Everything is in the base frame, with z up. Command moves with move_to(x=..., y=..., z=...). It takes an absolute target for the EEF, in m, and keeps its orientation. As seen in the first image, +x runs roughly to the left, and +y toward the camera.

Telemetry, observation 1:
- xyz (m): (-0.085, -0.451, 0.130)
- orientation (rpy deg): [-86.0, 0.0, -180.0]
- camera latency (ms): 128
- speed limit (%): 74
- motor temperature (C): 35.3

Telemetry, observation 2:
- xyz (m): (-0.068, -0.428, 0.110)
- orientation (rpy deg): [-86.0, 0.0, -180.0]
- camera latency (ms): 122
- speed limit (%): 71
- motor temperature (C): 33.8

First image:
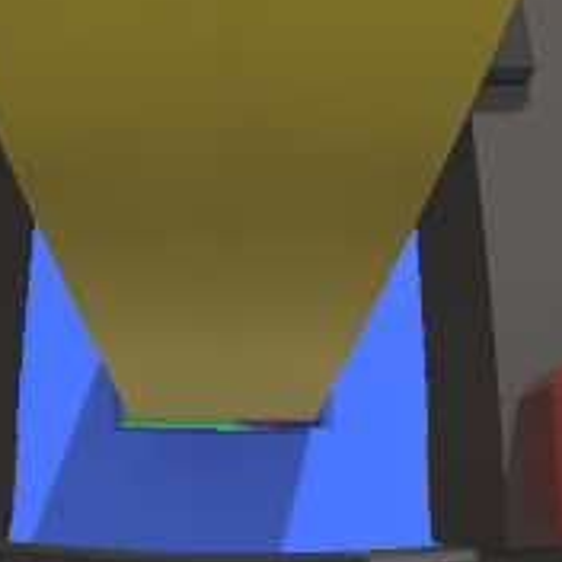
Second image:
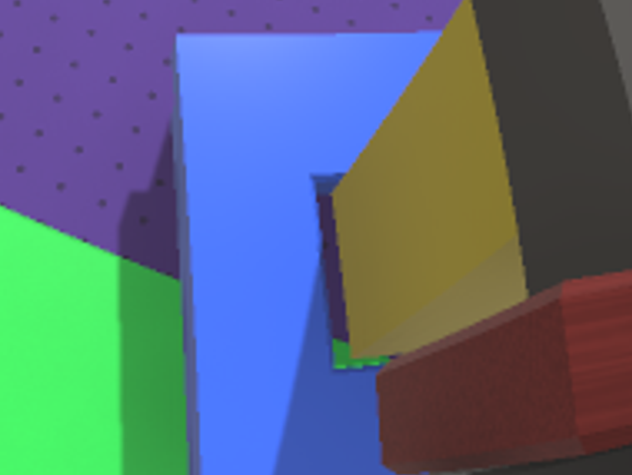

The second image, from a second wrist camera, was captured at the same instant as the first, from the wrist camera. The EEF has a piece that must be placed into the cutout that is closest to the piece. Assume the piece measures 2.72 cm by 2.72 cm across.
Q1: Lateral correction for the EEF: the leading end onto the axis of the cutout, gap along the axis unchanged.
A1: move_to(x=-0.068, y=-0.429, z=0.110)
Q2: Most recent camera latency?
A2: 122 ms
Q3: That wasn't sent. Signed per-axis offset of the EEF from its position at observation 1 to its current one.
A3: (0.017, 0.023, -0.020)
